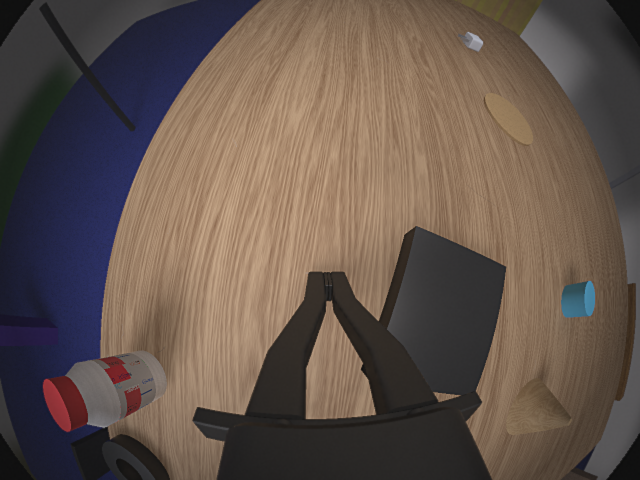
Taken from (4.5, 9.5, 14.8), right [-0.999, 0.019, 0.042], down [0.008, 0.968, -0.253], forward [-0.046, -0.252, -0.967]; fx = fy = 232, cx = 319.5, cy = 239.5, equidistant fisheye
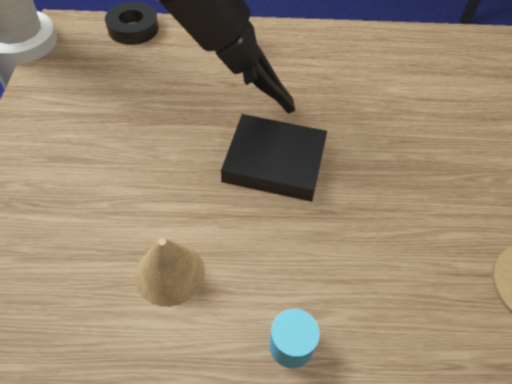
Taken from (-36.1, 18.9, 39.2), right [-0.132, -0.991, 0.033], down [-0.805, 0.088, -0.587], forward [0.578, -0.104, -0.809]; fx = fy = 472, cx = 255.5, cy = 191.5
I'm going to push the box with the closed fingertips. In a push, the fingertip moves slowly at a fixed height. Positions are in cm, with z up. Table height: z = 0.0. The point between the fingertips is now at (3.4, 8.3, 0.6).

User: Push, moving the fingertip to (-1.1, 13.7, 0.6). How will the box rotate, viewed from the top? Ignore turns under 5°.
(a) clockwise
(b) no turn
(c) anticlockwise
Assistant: c

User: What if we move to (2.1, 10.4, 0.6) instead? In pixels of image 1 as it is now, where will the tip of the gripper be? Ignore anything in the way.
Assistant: (348, 312)
